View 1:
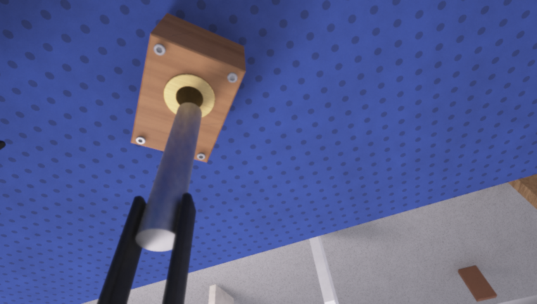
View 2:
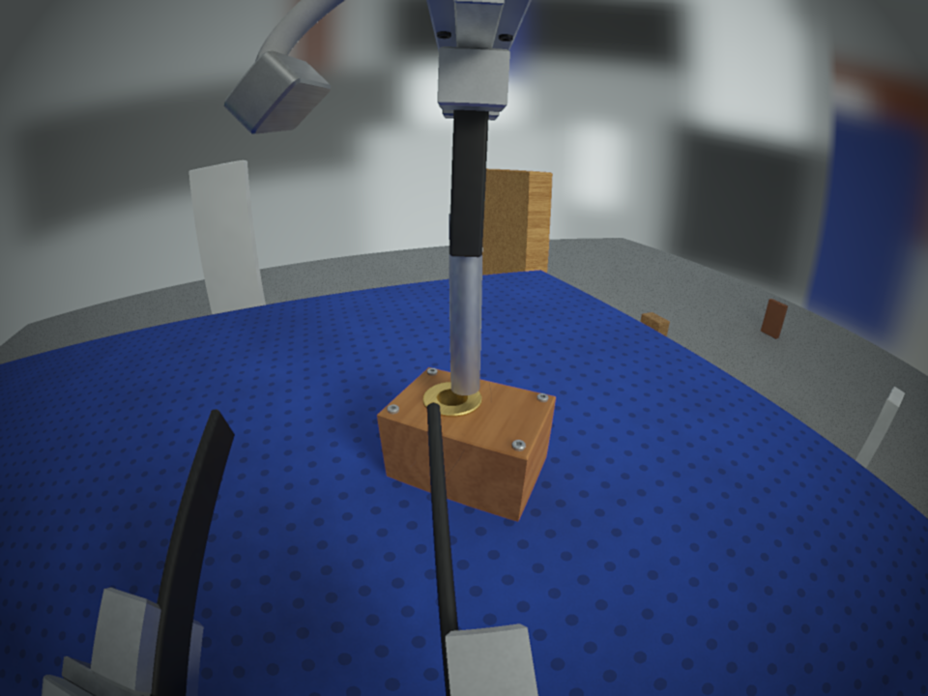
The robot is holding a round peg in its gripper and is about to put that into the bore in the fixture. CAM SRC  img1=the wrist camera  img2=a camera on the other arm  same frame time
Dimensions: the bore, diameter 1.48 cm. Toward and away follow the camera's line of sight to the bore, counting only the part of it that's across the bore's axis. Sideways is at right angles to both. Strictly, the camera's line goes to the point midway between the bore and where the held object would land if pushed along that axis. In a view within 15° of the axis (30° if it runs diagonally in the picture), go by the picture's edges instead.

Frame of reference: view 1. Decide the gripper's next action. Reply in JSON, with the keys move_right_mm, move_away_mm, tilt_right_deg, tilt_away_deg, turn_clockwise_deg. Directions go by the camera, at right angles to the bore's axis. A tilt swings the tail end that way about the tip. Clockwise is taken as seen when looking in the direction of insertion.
{"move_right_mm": -2.0, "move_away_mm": -5.7, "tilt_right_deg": 0, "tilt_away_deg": 0, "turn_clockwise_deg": 0}
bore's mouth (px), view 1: [189, 98]
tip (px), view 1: [189, 113]
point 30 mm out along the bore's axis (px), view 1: [180, 129]
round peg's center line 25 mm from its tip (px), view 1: [182, 140]
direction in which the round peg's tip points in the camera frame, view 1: [-0.09, -0.64, 0.76]
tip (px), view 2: [465, 387]
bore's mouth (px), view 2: [452, 397]
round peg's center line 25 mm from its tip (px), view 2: [465, 338]
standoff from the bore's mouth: 5.5 mm
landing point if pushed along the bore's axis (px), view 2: [465, 397]
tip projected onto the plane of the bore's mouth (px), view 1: [191, 107]
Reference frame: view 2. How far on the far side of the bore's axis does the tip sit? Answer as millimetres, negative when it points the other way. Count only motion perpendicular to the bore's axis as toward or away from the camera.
-0.4
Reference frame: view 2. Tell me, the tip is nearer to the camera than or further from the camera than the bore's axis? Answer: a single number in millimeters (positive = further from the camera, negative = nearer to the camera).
-0.4
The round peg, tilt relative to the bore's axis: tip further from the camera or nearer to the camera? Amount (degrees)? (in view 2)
0°
